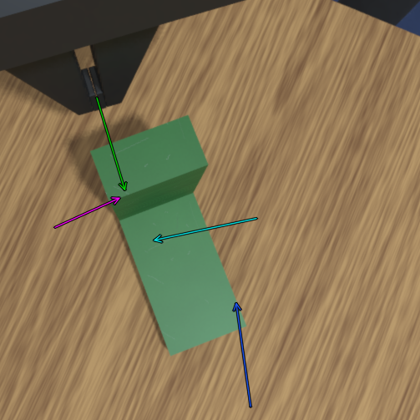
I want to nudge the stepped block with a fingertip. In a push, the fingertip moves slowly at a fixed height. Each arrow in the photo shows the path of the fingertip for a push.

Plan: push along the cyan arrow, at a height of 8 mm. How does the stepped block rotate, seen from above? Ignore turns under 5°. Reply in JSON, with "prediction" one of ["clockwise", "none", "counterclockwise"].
{"prediction": "clockwise"}
